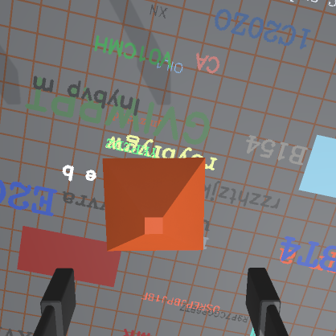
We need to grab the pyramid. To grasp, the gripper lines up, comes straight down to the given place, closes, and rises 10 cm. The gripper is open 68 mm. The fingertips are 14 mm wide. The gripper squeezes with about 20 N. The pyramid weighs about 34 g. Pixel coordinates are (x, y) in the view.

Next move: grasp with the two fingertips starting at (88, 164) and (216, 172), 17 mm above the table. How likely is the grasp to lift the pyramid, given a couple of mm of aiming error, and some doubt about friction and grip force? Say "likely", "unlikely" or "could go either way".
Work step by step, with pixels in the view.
Way in: clear.
Between the pads: nothing. They close 6 mm to the side of it.
Answer: unlikely
